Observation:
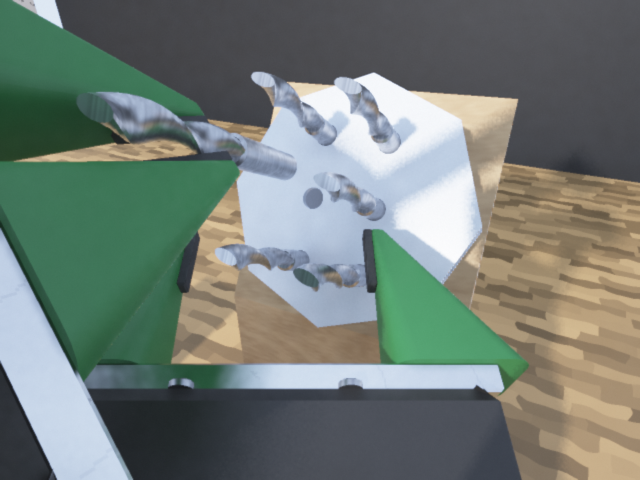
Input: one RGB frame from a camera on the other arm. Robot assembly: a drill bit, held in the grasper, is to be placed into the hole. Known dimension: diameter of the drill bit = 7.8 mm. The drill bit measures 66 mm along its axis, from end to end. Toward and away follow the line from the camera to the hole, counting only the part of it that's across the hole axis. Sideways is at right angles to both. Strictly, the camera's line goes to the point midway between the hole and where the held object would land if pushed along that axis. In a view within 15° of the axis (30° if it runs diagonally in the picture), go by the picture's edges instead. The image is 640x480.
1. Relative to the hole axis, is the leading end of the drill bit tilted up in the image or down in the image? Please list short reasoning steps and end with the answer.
Leading end at (285, 167)
50 mm back along its center line: (170, 131)
If it were straight, that would be at (167, 104)
The difference has a component of 22.8 px down in the image
At about 5.6 px/mm, that's 22.8 / 5.6 = 4.1 mm
Its tail end leans asin(4.1 / 50) = 5° that way, so its leading end points up in the image
So: Up
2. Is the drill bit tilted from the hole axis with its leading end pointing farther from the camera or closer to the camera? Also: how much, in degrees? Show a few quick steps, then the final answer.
Leading end at (285, 167)
50 mm back along its center line: (170, 131)
If it were straight, that would be at (167, 104)
The difference has a component of 12.0 px closer to the camera
At about 4.32 px/mm, that's 12.0 / 4.32 = 2.8 mm
Its tail end leans asin(2.8 / 50) = 3° that way, so its leading end points farther from the camera
So: Farther, 3°
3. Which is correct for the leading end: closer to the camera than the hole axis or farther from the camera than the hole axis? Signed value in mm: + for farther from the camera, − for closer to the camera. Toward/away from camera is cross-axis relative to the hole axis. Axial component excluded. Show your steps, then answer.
Leading end at (285, 167), hole at (312, 198)
Gap along the axis ≈ 37.2 mm
Pushed straight in, it lands at (328, 189)
Its miss has a component of 11.0 px closer to the camera
Scale that way ≈ 2.46 px/mm
Offset = 11.0 / 2.46 = 4.5 mm
So: -4.5
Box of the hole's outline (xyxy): [302, 187, 323, 209]
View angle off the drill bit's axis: 26°
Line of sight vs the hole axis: 24°
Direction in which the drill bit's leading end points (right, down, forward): [0.36, -0.05, 0.93]
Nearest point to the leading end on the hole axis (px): (266, 178)
